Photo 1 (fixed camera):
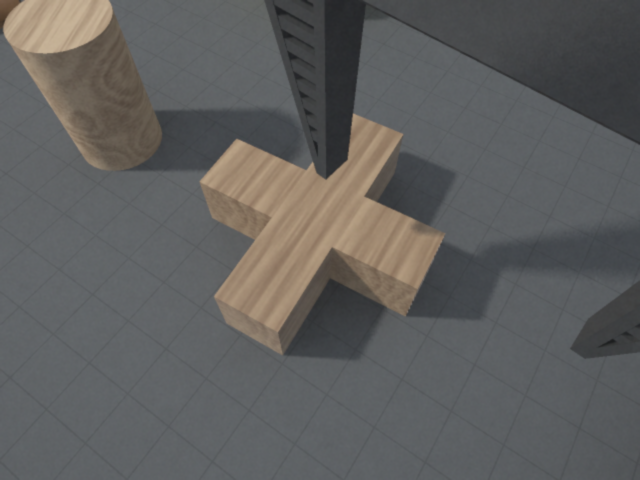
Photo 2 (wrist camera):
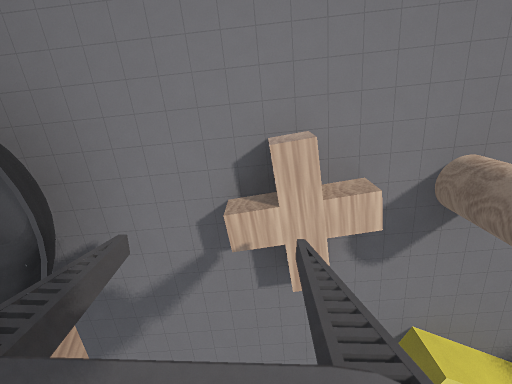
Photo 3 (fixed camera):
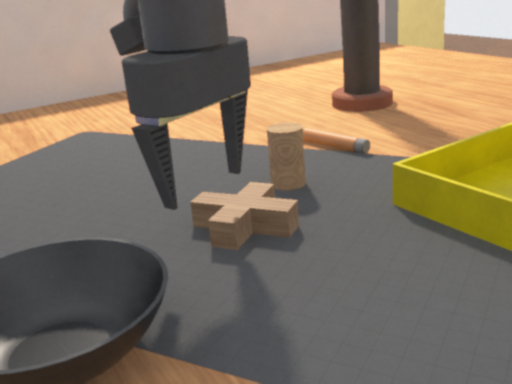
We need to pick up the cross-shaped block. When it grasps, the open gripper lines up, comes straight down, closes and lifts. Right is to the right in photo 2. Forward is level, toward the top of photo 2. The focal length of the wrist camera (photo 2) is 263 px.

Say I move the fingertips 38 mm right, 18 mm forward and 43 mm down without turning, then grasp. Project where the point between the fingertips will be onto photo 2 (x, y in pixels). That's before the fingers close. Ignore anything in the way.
[287, 180]

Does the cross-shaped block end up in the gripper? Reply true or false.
false

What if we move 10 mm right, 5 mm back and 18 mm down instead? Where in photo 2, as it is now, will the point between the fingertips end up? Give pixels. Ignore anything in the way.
[238, 236]

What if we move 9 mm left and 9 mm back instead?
[194, 262]

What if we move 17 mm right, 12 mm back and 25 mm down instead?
[252, 240]

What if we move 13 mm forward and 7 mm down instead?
[213, 213]

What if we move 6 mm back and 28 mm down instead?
[221, 229]

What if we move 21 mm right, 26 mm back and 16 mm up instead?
[257, 318]

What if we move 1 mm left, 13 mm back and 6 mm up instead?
[209, 277]
